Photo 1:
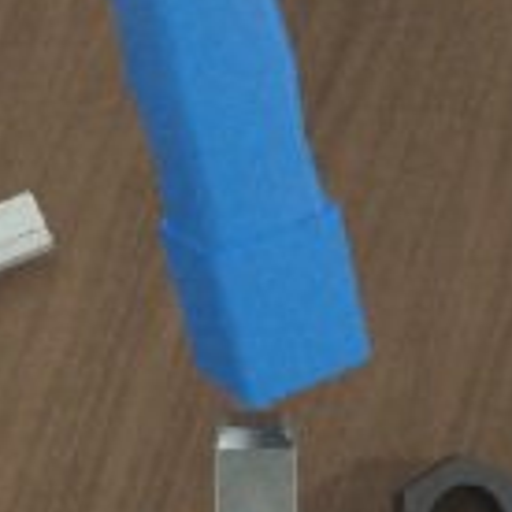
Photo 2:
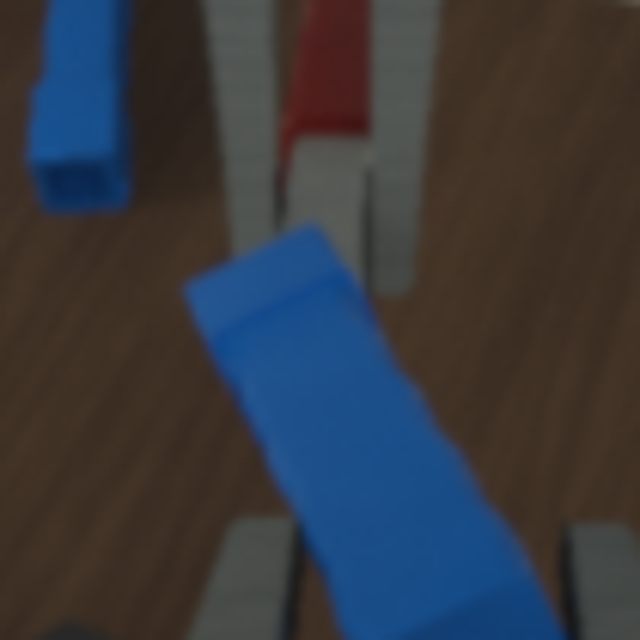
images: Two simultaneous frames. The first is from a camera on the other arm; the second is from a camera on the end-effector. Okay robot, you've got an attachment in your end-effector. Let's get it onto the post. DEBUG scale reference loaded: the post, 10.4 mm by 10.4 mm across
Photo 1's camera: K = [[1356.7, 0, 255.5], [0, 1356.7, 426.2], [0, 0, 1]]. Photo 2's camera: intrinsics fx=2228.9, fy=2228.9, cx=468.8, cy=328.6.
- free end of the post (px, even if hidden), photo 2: (314, 319)

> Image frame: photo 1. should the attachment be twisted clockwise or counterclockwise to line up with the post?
clockwise

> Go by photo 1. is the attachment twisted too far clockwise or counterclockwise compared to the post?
counterclockwise

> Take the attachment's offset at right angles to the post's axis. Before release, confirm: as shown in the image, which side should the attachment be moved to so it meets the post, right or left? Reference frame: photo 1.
Left

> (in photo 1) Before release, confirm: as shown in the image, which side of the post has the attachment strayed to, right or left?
Right

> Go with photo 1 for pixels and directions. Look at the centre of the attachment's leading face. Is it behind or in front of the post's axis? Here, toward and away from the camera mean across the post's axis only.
in front

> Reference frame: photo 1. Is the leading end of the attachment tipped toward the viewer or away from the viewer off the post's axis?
away

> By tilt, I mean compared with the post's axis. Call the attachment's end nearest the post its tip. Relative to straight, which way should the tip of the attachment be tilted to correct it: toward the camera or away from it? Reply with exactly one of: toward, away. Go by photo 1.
toward
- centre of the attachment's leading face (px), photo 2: (281, 315)
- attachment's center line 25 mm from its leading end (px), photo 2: (320, 386)
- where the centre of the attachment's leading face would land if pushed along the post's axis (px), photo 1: (281, 432)
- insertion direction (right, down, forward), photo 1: [0.00, 0.94, 0.35]
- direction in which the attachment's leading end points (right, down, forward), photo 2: [-0.23, -0.29, 0.93]
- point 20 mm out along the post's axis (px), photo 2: (304, 399)
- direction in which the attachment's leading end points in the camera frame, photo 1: [0.23, 0.85, 0.48]
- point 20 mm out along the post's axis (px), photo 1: (256, 264)
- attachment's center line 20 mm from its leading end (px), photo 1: (243, 208)
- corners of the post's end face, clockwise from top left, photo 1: (222, 407), (289, 407), (291, 431), (220, 431)

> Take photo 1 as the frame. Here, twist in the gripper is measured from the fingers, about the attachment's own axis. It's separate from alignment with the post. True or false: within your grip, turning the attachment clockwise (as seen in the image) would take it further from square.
False

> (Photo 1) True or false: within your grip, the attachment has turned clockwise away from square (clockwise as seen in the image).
False

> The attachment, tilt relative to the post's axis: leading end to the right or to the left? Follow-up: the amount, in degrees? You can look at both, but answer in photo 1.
13° right

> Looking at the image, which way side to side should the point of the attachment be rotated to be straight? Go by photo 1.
Left
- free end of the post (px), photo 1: (256, 419)
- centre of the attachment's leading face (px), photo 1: (282, 362)
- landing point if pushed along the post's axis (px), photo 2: (287, 282)

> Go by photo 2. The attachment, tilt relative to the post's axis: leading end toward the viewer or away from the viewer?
away

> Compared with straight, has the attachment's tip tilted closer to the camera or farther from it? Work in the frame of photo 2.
Farther from the camera.
